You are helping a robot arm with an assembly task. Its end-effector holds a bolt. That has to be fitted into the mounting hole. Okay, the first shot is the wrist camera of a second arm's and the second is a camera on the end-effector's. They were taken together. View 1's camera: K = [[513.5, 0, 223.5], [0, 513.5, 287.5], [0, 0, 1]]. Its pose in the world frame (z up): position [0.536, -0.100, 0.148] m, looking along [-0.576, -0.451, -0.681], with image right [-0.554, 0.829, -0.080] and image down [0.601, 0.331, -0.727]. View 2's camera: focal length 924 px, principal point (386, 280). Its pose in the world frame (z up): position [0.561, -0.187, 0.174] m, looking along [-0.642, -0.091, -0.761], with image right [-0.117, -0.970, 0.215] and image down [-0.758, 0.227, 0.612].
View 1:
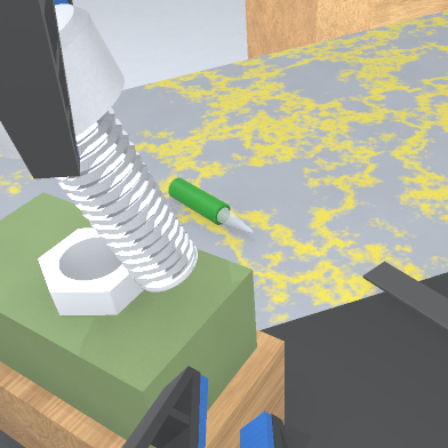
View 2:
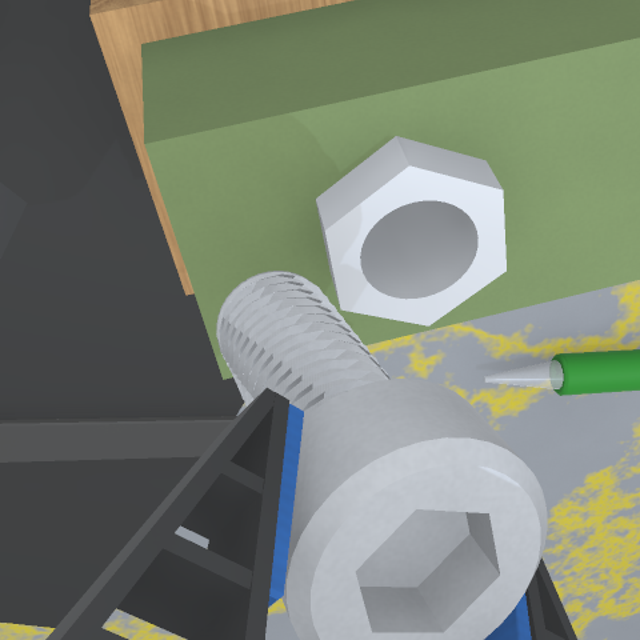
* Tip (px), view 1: (167, 266)
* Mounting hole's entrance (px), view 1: (92, 257)
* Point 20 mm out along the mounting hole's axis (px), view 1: (75, 203)
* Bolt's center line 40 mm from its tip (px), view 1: (90, 155)
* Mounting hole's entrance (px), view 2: (419, 251)
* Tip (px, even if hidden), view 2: (272, 322)
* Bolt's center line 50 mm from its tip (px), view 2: (373, 483)
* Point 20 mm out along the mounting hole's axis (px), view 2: (450, 326)
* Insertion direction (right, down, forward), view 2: [-0.22, -0.61, 0.76]
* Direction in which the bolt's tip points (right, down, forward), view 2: [-0.36, -0.36, 0.86]
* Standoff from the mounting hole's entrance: 4.7 mm
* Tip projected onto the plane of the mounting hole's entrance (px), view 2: (268, 304)
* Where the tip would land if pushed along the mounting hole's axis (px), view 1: (169, 278)
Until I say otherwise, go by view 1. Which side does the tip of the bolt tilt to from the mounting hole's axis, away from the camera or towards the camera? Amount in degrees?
0°
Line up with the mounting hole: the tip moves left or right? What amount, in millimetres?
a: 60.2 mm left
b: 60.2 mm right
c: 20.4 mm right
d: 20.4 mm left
d
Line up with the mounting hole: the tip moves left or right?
Left
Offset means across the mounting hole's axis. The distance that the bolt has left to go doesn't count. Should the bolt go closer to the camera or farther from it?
Farther
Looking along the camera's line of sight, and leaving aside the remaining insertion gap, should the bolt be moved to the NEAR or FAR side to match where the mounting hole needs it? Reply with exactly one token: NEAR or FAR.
FAR
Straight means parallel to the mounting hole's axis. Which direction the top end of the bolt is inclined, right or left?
It is inclined to the left.
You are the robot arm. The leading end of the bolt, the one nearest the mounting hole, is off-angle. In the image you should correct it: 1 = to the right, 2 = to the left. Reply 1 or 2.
2
